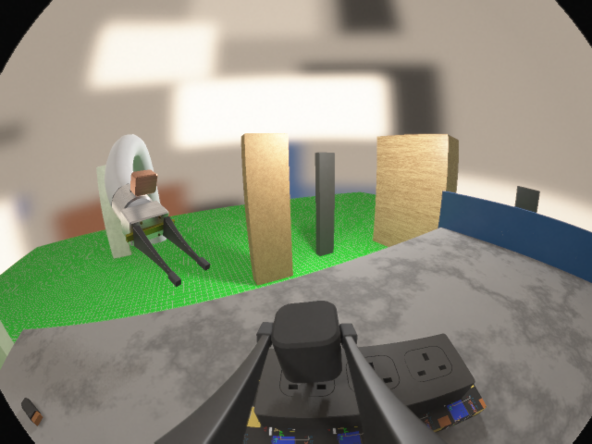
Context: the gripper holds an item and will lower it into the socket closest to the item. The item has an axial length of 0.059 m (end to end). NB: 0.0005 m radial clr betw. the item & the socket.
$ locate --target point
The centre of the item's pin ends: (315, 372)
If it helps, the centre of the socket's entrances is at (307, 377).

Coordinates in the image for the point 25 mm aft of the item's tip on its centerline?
(311, 353)
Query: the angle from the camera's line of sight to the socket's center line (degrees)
33
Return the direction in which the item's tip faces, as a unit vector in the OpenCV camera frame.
[0.14, 0.94, 0.30]
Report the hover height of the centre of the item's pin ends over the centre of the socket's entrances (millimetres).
5.4
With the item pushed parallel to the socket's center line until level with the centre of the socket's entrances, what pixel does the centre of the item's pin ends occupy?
(315, 375)
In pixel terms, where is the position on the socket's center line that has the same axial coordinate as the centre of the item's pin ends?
(307, 374)
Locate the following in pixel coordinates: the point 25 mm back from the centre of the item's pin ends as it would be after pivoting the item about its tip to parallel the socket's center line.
(315, 353)
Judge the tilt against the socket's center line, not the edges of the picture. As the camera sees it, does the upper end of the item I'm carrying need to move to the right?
Yes
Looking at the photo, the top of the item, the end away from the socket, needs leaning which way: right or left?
right
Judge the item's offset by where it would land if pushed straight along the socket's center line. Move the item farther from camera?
No
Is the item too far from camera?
Yes
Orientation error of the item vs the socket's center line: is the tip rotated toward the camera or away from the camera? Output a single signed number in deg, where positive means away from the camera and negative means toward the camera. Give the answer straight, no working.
0
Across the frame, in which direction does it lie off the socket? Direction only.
right
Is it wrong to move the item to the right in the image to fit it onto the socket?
Yes
